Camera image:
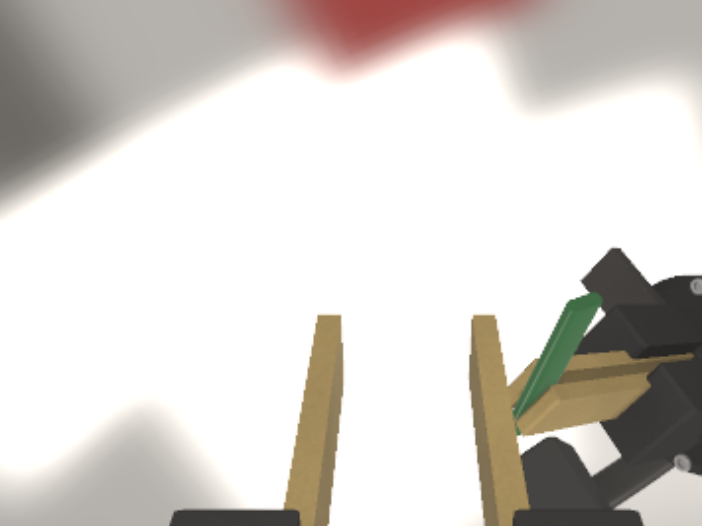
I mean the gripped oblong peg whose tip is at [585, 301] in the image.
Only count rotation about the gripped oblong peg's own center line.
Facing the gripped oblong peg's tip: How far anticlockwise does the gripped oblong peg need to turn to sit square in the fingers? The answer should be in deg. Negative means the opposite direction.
0
